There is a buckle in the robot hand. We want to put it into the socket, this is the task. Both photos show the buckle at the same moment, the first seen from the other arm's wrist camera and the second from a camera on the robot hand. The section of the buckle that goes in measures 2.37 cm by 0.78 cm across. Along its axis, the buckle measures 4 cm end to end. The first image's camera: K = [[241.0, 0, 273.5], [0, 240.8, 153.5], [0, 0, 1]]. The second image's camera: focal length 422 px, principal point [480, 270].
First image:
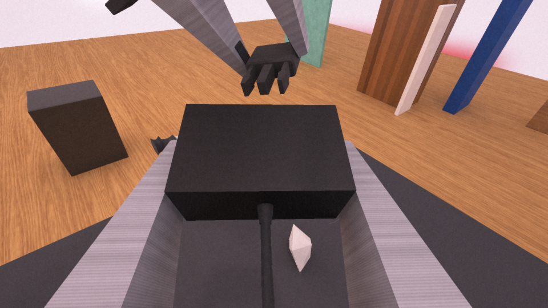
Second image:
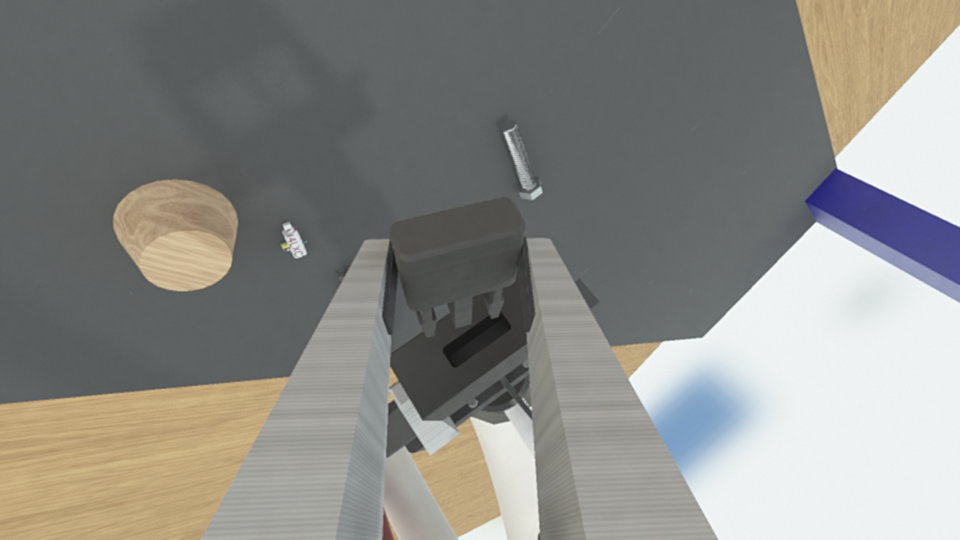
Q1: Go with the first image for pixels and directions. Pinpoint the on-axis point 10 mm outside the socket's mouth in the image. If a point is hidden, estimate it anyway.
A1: [264, 107]
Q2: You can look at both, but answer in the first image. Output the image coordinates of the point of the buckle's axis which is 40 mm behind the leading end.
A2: [278, 52]
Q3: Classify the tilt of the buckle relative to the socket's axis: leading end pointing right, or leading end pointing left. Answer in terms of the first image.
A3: left
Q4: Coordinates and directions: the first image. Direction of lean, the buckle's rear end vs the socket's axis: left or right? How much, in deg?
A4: right, 13.7 deg
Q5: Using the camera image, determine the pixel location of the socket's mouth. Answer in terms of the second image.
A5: [476, 338]
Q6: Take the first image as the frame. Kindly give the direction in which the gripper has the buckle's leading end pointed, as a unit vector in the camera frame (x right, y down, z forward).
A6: [-0.20, 0.73, -0.66]
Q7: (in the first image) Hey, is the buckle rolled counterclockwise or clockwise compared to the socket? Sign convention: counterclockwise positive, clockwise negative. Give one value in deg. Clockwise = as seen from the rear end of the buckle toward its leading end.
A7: -15.2
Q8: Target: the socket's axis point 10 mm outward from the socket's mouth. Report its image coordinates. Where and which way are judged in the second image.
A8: [473, 332]
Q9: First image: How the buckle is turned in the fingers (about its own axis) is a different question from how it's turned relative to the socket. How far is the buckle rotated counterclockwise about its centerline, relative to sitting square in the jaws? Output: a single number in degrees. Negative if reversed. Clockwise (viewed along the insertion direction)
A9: 17.0
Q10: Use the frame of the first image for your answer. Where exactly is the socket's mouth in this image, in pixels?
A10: [264, 124]
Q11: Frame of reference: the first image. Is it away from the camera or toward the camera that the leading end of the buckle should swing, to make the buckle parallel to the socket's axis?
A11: away
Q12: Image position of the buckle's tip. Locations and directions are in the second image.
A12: [459, 315]
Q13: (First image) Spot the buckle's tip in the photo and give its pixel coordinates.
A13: [262, 88]
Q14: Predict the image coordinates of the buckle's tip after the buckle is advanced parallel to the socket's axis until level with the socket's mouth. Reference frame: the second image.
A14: [469, 333]
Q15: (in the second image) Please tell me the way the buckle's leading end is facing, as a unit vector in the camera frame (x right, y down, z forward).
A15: [-0.04, 0.55, 0.83]
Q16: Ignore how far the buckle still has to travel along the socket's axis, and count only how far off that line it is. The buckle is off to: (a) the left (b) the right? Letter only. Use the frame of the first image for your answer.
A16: a
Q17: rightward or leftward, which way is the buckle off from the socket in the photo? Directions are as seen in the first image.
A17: leftward
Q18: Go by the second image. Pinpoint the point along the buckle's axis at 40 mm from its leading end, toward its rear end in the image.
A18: [458, 225]
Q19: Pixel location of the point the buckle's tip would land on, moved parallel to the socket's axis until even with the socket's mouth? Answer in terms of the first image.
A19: [262, 128]
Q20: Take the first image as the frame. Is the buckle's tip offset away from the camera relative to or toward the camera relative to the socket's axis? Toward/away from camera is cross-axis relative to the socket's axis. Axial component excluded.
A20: away
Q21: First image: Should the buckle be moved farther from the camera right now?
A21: No
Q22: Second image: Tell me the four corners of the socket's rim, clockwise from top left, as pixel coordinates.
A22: [440, 349], [498, 308], [513, 327], [454, 369]
